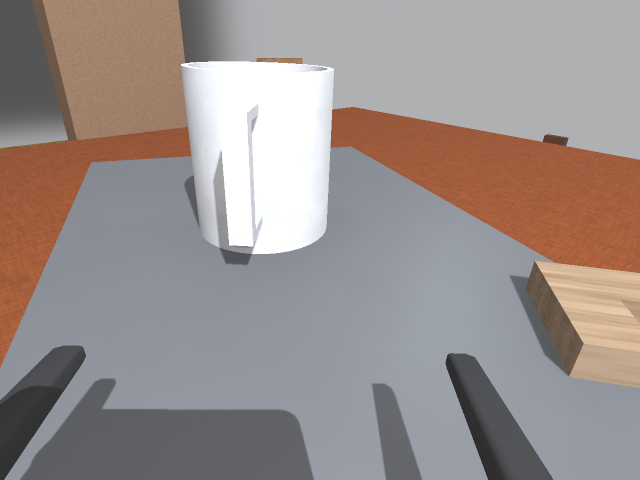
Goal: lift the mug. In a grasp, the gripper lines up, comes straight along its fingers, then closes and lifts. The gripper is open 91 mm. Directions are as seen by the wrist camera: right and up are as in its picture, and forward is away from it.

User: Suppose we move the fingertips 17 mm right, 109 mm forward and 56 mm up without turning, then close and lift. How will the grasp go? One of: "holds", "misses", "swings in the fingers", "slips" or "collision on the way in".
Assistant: collision on the way in
